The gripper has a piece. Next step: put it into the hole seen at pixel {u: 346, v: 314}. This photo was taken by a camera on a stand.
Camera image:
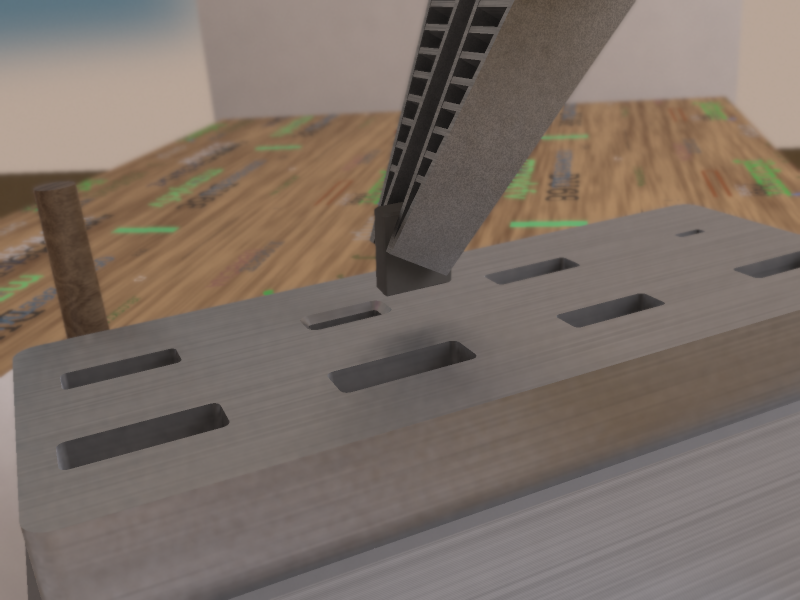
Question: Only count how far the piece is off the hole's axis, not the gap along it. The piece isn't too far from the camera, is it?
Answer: No, it isn't.
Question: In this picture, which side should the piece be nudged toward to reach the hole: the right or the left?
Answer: It should be nudged toward the left.
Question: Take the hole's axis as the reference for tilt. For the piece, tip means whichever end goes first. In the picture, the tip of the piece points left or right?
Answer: left
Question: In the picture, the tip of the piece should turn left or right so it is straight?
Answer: right
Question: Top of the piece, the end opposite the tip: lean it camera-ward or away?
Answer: Away
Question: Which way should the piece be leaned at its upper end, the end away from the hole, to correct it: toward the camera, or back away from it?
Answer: Back away from it
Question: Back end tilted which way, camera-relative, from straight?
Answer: Toward the camera.
